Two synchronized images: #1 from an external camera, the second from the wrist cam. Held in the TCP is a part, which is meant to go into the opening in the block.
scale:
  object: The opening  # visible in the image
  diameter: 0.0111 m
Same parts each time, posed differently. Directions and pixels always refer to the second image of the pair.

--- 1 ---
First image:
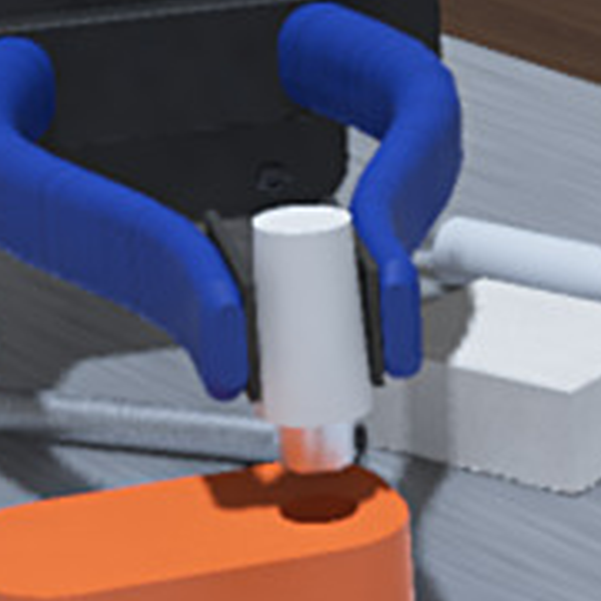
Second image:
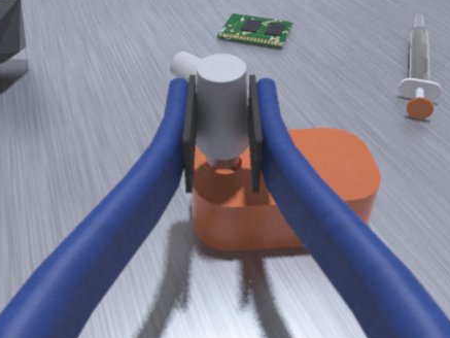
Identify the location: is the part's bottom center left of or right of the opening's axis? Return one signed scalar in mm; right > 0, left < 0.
-0.7
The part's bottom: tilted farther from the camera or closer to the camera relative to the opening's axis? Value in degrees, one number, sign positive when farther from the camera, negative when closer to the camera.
3
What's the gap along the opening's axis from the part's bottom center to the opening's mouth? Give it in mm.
5.7 mm

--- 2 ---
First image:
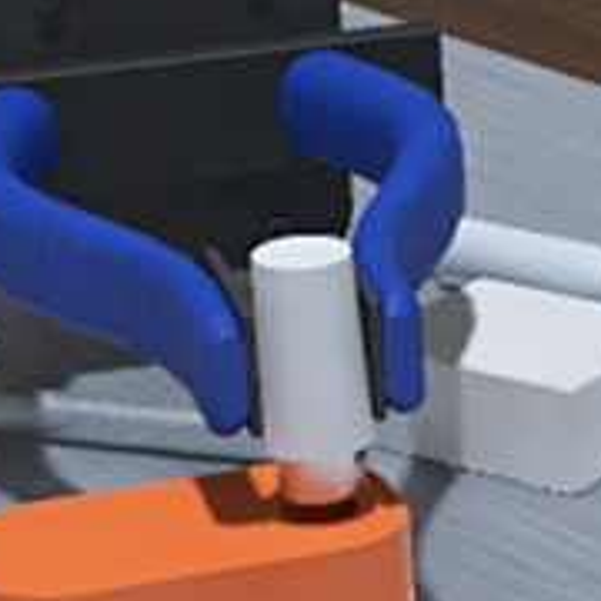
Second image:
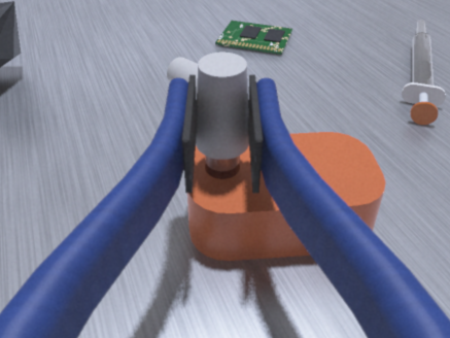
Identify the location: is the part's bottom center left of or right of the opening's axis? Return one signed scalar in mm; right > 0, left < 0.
0.0
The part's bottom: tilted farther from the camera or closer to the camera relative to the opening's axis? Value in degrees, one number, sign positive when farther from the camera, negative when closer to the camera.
0
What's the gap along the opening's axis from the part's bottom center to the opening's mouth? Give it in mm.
2.9 mm

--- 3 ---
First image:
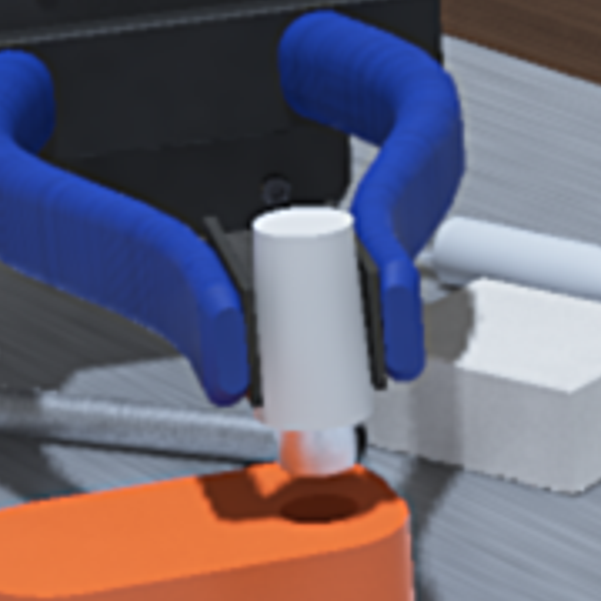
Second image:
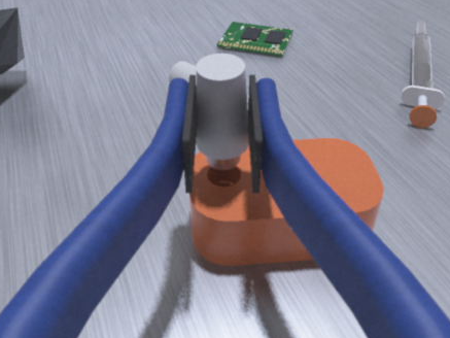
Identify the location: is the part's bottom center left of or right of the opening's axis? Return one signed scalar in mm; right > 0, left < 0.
-0.1
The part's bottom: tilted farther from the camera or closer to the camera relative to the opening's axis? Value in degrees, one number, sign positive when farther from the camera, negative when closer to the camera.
2
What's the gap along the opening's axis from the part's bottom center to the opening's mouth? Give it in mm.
6.8 mm
